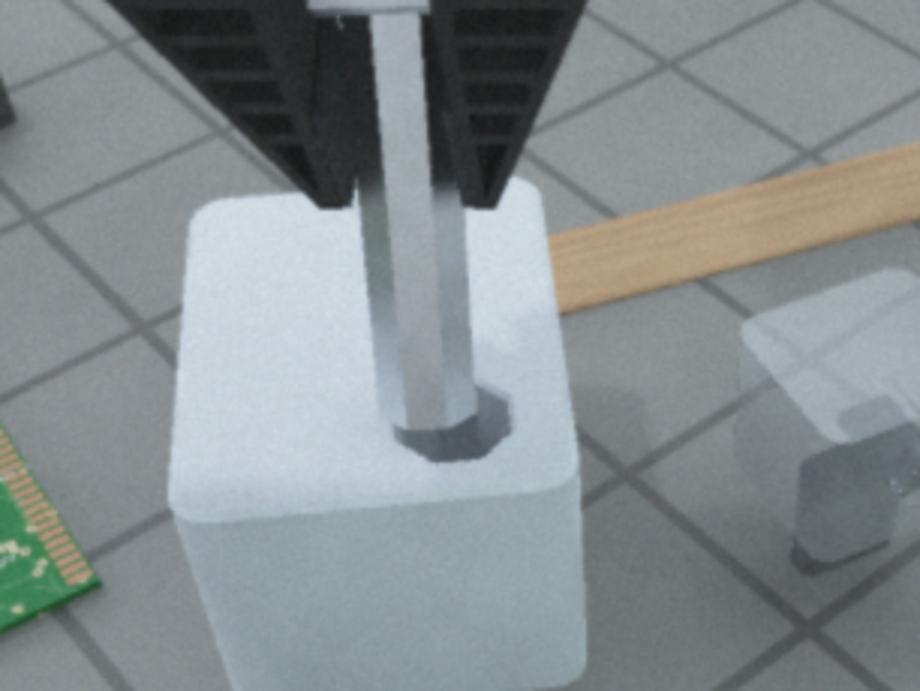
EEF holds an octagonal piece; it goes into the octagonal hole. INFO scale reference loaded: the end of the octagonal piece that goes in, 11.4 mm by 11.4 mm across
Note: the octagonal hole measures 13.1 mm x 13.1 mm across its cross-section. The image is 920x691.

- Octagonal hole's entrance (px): (454, 418)
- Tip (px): (428, 405)
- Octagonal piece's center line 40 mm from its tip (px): (401, 68)
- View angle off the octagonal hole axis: 45°
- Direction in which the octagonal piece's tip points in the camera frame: [0.00, 0.82, 0.58]
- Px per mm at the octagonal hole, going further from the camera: 5.9
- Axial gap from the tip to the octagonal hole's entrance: 2.0 mm
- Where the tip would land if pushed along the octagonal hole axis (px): (429, 417)
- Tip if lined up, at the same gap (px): (452, 406)
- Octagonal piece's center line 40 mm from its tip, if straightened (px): (386, 116)
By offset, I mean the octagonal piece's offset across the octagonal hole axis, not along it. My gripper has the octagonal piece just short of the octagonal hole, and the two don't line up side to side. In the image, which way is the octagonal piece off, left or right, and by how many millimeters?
Left, 2.9 mm
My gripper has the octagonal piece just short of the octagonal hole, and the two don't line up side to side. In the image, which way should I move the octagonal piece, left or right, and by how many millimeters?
Right, 2.9 mm
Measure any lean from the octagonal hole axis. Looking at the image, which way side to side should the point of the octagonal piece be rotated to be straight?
Right
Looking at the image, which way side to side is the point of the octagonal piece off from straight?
Left
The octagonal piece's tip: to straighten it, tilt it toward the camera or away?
Away, by 15°.
